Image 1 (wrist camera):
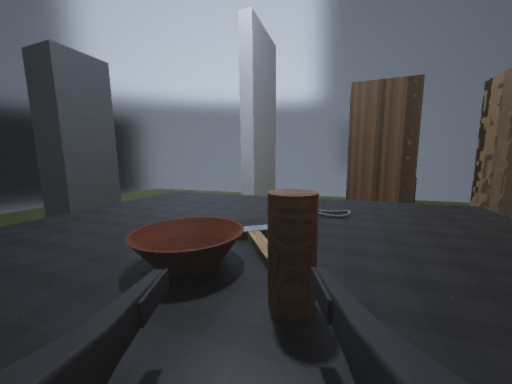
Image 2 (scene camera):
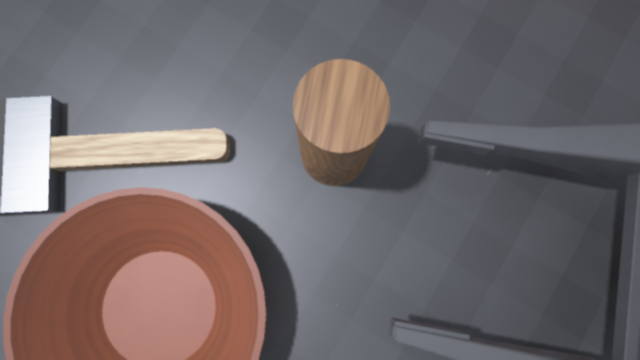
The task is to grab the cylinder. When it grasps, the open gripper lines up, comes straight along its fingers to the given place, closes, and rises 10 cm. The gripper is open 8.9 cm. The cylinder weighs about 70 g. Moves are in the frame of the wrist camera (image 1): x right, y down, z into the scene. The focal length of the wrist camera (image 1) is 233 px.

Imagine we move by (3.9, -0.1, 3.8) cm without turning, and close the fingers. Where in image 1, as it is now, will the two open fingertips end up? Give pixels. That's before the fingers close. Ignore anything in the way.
(236, 259) and (348, 258)

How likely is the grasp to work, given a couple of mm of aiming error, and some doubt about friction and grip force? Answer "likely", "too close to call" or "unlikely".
likely

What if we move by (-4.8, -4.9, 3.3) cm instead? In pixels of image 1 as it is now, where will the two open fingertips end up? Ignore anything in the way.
(122, 198) and (238, 197)

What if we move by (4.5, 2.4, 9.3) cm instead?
(246, 268) and (332, 267)

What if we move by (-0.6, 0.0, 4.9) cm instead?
(183, 256) and (289, 255)

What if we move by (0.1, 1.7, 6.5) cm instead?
(197, 270) and (295, 269)
